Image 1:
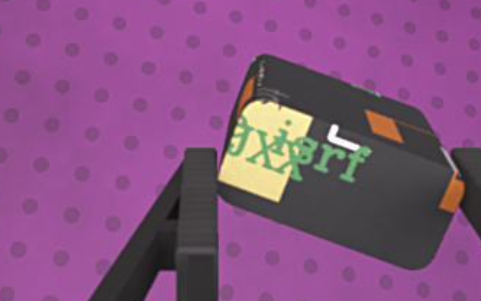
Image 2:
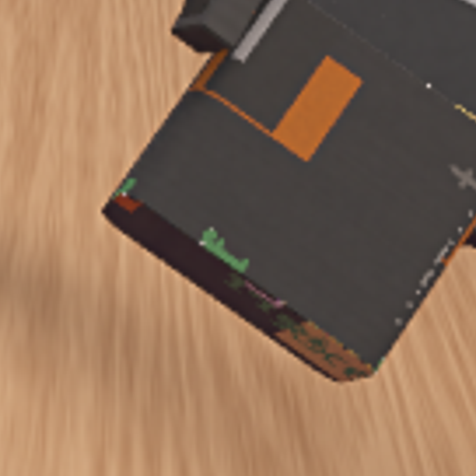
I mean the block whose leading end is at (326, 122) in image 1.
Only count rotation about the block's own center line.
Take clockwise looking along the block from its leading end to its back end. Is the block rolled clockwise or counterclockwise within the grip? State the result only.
Counterclockwise
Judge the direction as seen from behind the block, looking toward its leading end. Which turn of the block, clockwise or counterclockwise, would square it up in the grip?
Counterclockwise
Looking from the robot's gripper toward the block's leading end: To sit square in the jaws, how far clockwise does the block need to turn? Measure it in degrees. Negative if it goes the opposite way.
-19
